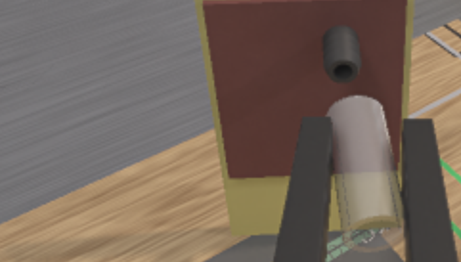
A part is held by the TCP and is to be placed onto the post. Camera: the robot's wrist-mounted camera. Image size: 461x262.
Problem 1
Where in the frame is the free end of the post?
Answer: (343, 71)
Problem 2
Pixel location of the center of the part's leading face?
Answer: (354, 114)
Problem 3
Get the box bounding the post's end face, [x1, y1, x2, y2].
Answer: [327, 59, 358, 83]
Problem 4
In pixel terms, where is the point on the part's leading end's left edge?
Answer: (326, 118)
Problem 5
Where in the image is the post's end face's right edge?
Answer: (358, 70)
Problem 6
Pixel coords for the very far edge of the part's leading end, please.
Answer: (355, 132)
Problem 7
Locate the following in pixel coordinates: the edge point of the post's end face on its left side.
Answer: (327, 73)
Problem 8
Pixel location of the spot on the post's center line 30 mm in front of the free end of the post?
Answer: (349, 155)
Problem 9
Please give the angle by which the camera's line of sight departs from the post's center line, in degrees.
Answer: 40
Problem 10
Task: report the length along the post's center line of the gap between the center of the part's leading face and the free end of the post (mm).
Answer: 12
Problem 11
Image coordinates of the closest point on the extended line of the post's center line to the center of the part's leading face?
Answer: (345, 101)
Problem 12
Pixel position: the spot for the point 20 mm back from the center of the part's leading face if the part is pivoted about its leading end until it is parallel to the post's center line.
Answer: (360, 174)
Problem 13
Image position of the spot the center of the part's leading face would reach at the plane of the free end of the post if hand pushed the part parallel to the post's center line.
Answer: (351, 84)
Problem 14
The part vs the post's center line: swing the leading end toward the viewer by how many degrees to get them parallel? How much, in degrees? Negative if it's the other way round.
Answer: -8
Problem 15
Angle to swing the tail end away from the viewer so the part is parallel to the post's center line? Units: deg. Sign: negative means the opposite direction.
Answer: -8
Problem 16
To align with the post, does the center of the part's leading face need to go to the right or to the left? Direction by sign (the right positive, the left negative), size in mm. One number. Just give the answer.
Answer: -2
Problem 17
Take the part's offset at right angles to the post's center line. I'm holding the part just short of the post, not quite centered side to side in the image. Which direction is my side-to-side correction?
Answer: Leftward.
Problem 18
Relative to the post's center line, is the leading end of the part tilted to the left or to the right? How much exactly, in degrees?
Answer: 4° left
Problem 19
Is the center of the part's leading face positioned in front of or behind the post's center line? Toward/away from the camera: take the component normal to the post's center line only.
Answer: behind
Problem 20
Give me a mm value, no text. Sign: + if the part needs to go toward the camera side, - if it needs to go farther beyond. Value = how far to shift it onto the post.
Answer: 5
